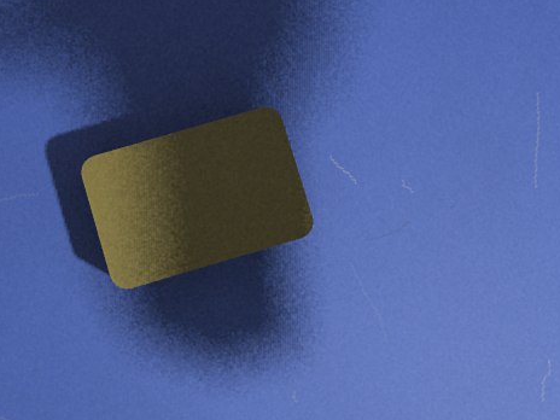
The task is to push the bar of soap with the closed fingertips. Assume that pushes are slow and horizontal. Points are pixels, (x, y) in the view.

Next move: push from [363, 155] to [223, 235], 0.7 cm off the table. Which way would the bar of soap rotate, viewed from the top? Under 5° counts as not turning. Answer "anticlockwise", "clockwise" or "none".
clockwise
